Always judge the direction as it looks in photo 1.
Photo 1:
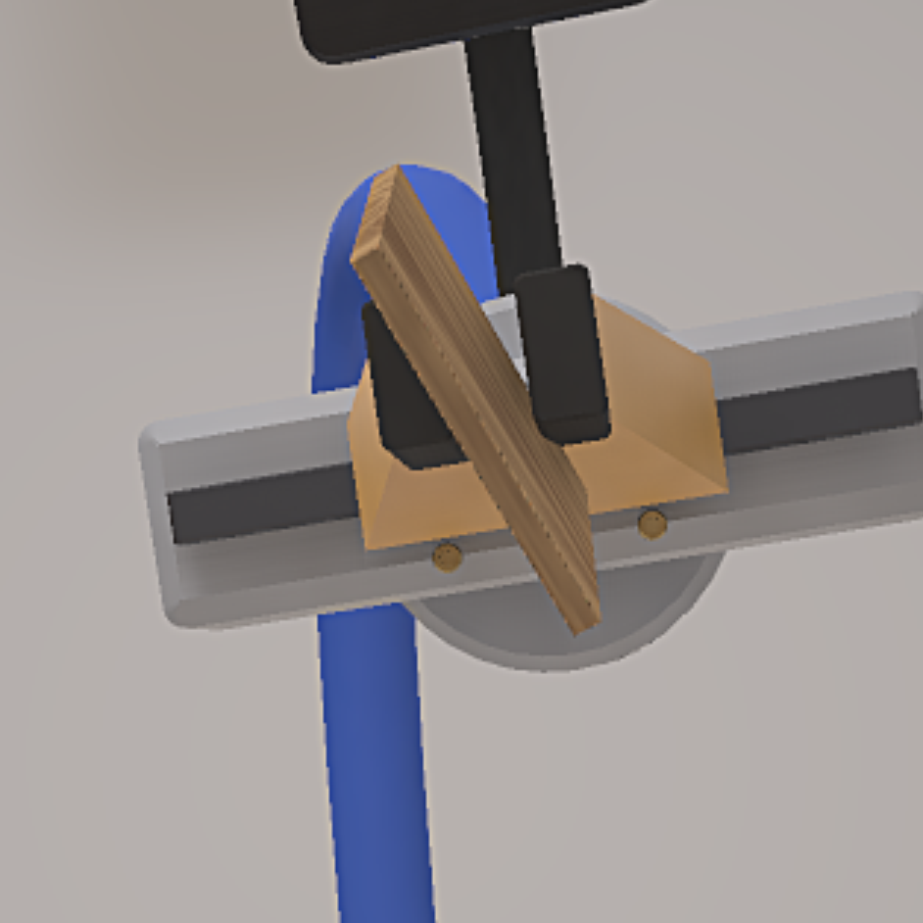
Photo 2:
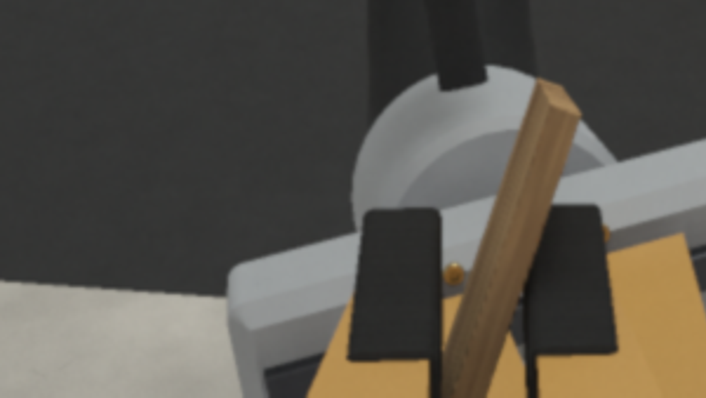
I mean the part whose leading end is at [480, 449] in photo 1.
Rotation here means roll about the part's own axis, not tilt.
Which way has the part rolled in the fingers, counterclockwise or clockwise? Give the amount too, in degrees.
Counterclockwise, 20°
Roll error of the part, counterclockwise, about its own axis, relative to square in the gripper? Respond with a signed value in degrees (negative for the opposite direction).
+20
